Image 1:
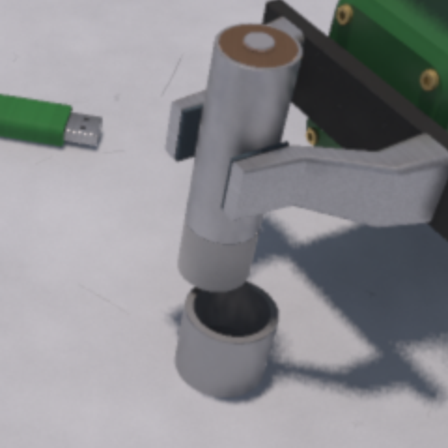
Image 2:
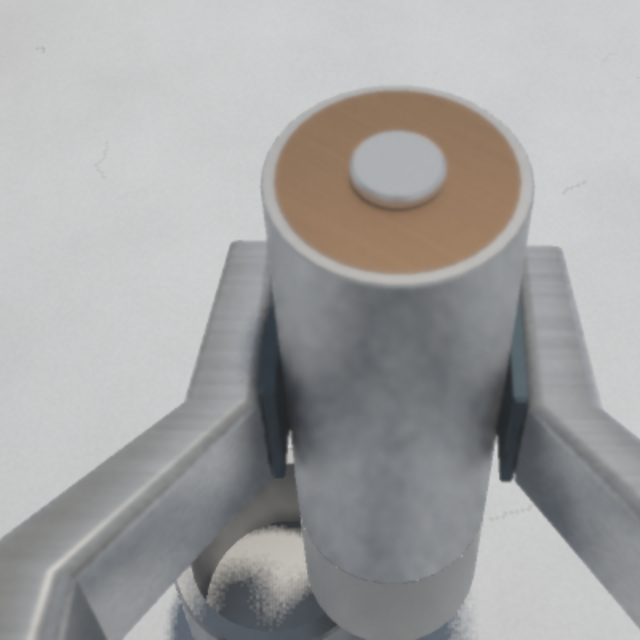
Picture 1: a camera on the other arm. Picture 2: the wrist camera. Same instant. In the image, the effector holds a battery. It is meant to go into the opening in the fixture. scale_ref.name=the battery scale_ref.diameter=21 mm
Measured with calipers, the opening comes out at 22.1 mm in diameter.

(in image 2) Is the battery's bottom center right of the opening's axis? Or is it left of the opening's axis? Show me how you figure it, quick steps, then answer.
Bottom at (390, 556), opening at (277, 542)
Gap along the axis ≈ 2.6 mm
Pushed straight in, it lands at (390, 565)
Its miss has a component of 111.5 px right
Scale that way ≈ 7.93 px/mm
Offset = 111.5 / 7.93 = 14.1 mm
Answer: right
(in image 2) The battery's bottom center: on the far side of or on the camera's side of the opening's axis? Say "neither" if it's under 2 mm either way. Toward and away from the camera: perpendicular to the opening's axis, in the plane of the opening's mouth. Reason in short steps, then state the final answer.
Image 2: bottom at (390, 556), opening at (277, 542)
Image 1: bottom at (213, 267), opening at (232, 309)
Let g be the gap along the axis, d the offset away from image 2's camera, and s the offset to the right in image 2
s ≈ 14.1 mm
In image 2 it looks -4.5 mm out along the axis: 0.41 g + 0.91 d - 0.11 s = -4.5
In image 1 it looks 10.4 mm out along the axis: 0.73 g - 0.52 d + 0.44 s = 10.4
Solving: g = 2.6 mm, d = -4.4 mm
Answer: camera's side
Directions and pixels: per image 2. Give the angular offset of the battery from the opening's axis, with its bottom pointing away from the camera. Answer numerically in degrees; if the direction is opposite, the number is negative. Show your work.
If it were straight, the battery would be seen about 23° from end-on
It's seen about 23° from end-on
Its top leans 23 - 23 = 0°
Answer: 0
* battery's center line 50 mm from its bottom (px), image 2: (395, 324)
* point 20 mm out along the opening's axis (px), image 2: (265, 467)
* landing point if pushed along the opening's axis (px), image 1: (211, 274)
